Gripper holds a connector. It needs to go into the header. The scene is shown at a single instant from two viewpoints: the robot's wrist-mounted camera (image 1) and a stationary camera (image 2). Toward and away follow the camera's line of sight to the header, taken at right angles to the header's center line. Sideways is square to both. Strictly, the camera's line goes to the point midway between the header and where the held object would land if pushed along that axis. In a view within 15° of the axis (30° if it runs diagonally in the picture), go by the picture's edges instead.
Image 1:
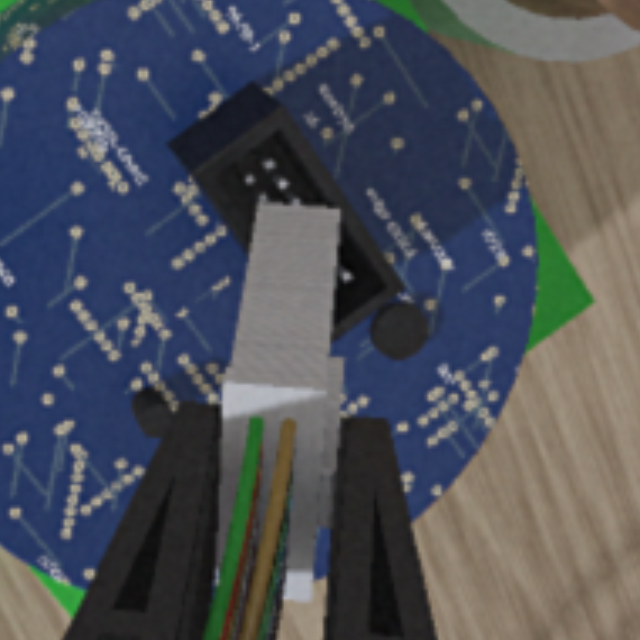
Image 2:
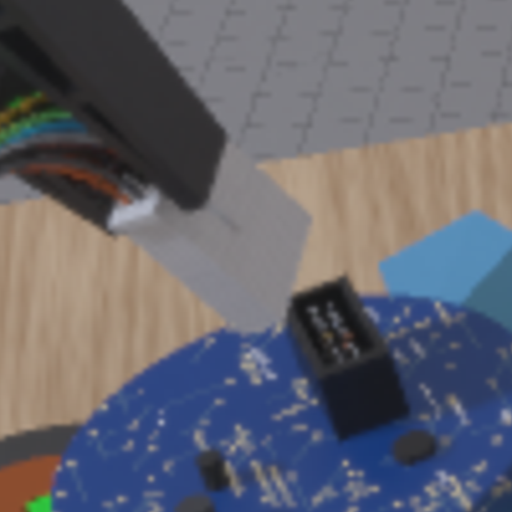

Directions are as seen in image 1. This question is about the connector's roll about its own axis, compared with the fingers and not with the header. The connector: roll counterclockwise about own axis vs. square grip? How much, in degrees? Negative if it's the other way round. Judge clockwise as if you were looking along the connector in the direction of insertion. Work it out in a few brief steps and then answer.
Across its leading end, its midline runs from (254, 294) to (333, 300)
Square in the fingers, that would run from (254, 294) to (333, 300)
So it's rolled about 0°
Final answer: 0
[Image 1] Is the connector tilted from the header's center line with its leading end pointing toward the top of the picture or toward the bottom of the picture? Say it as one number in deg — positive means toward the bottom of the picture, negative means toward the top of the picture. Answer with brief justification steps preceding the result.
Leading end at (293, 297)
20 mm back along its center line: (277, 425)
If it were straight, that would be at (359, 371)
The difference has a component of 55.2 px toward the bottom of the picture
At about 10.98 px/mm, that's 55.2 / 10.98 = 5.0 mm
Its tail end leans asin(5.0 / 20) = 14° that way, so its leading end points toward the top of the picture
Final answer: -14
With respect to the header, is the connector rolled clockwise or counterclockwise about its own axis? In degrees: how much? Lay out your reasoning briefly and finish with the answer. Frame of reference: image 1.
Across its leading end, its midline runs from (254, 294) to (333, 300)
Matched to the header, that would run from (260, 313) to (327, 281)
So it's rolled about 35° clockwise
Final answer: 35° clockwise
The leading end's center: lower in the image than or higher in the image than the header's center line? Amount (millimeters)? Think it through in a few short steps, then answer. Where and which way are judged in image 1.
Leading end at (293, 297), header at (303, 233)
Gap along the axis ≈ 11.3 mm
Pushed straight in, it lands at (263, 262)
Its miss has a component of 26.6 px toward the bottom of the picture
Scale that way ≈ 9.46 px/mm
Offset = 26.6 / 9.46 = 2.8 mm
Final answer: 2.8 mm lower
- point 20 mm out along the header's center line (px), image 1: (365, 294)
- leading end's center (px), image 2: (279, 276)
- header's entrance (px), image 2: (332, 323)
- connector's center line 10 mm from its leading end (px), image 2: (236, 238)
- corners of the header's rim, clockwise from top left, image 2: (288, 300), (338, 281), (377, 348), (324, 367)
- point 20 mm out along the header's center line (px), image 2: (297, 217)
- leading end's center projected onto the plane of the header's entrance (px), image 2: (299, 335)
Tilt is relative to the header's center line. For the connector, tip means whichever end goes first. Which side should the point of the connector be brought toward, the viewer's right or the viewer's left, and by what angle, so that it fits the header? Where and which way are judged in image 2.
The viewer's left, 24°
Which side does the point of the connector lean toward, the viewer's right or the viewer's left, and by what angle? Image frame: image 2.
The viewer's right, 24°
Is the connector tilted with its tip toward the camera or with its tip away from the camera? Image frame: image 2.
It's tilted 4° with its tip away from the camera.
